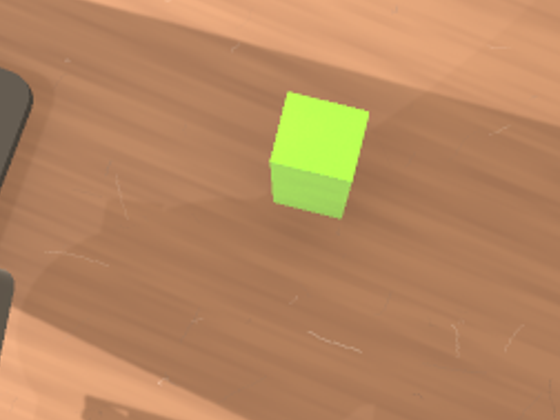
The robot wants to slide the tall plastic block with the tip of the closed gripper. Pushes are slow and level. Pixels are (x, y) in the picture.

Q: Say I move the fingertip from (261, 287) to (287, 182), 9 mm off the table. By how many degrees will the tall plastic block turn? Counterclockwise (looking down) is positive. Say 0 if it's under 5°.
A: -37
